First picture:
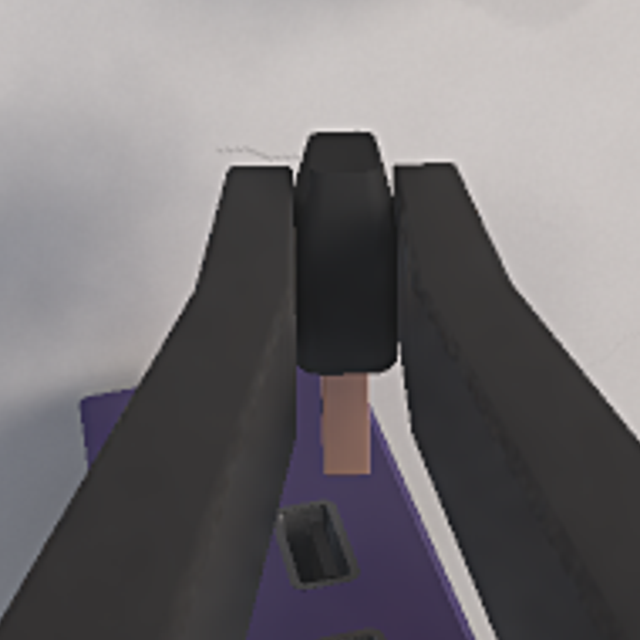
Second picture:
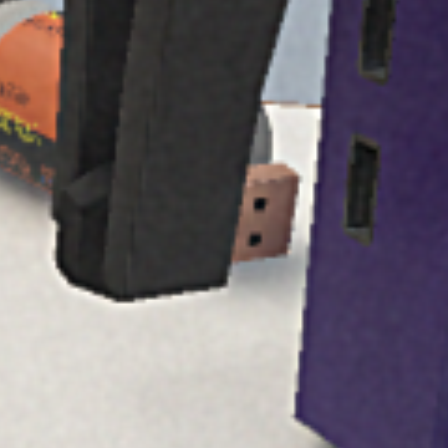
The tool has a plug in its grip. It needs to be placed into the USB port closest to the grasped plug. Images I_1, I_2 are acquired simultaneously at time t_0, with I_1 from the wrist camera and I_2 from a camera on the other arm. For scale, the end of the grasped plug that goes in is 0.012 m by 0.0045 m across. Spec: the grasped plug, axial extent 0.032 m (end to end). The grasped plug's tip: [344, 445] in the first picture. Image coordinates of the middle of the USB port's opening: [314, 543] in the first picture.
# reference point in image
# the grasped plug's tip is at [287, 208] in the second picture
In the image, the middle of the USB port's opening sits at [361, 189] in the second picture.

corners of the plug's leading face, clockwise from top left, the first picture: [321, 417], [363, 416], [369, 476], [323, 476]
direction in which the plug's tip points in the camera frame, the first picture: [0.01, 0.96, 0.28]
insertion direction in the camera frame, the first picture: [0.09, 0.94, 0.32]
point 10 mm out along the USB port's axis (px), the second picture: [299, 197]
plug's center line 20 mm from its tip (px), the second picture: [151, 226]
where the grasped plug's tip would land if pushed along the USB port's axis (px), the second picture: [339, 201]
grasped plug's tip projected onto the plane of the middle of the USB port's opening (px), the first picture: [351, 517]
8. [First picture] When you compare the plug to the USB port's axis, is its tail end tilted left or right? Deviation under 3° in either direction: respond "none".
right
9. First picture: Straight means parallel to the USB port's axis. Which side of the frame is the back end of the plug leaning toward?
Right
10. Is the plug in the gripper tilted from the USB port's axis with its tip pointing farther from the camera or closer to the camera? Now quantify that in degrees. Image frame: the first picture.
2° closer
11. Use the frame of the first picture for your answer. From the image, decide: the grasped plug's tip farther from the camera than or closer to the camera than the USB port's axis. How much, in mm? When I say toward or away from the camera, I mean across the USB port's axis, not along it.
3.8 mm farther
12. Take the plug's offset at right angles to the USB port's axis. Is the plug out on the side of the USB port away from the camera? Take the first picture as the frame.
Yes
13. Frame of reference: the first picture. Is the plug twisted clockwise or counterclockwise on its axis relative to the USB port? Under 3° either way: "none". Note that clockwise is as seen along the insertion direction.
clockwise
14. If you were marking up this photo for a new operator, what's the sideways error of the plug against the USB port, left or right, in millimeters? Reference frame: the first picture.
Right, 4.0 mm
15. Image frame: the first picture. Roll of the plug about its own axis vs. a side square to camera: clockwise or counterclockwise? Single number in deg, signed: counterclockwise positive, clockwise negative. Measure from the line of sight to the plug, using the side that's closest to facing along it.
2
